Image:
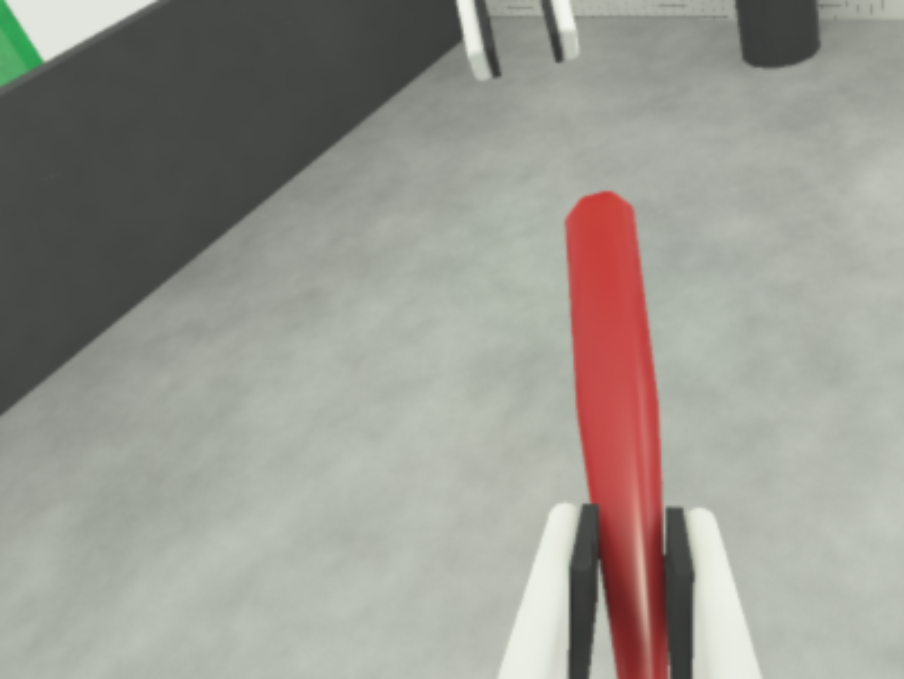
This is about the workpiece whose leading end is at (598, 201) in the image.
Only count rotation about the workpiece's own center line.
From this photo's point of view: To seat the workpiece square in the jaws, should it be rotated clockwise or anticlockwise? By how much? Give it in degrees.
14.9° clockwise
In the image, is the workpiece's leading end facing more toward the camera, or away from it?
Away
